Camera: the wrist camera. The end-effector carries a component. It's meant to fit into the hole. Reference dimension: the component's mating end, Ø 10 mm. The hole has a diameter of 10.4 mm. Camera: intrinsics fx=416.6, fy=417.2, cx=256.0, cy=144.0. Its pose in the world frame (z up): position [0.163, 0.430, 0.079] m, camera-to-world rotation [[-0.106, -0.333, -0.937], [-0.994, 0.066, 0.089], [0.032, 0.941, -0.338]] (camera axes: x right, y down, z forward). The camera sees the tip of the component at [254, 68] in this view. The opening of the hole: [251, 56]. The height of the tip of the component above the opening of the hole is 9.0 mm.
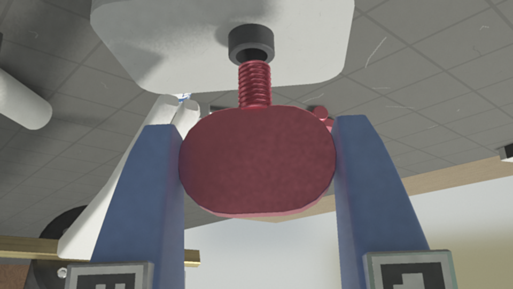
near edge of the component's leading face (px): [254, 59]
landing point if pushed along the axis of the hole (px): [253, 41]
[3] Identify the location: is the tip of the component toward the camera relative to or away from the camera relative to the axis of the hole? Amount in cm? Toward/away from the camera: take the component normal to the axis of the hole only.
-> toward, 0.8 cm
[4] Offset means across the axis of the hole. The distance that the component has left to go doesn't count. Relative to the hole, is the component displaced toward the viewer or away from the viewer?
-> Toward the viewer
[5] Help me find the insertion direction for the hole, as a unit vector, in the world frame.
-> [0.00, 0.00, -1.00]
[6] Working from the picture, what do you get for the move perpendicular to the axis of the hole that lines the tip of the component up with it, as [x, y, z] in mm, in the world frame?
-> [-8.4, 1.5, 0.0]
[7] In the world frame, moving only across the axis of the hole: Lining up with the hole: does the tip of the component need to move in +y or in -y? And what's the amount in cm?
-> +y, 0.2 cm
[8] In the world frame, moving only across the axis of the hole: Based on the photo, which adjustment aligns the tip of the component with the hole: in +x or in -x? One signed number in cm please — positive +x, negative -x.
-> -0.8
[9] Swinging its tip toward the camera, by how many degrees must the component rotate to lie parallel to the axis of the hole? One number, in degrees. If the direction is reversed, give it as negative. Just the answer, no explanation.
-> 0
